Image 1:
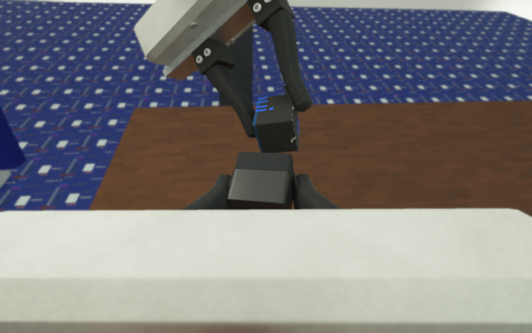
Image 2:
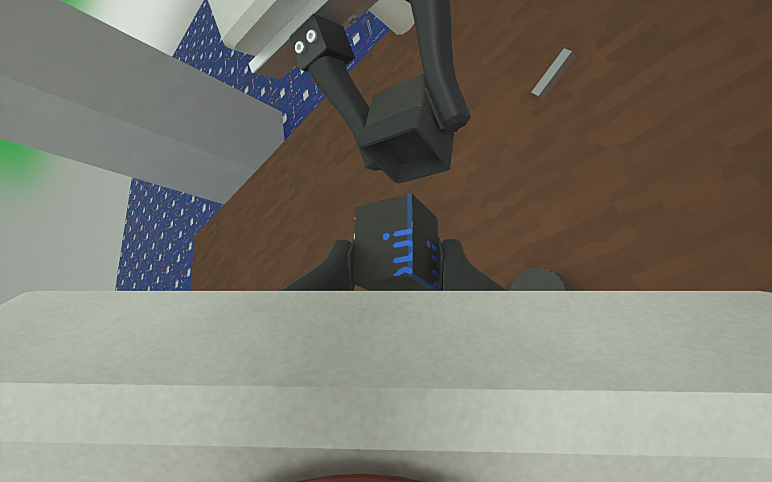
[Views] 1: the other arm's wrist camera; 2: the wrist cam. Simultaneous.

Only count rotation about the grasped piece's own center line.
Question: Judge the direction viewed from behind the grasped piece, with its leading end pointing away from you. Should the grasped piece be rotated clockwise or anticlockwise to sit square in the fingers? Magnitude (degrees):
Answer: clockwise, 26°
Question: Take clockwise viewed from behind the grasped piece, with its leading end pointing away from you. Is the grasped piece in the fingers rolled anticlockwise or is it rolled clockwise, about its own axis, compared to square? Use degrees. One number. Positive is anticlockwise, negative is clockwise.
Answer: 26
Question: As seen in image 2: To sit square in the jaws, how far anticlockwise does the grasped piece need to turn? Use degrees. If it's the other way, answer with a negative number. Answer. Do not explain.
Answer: -26
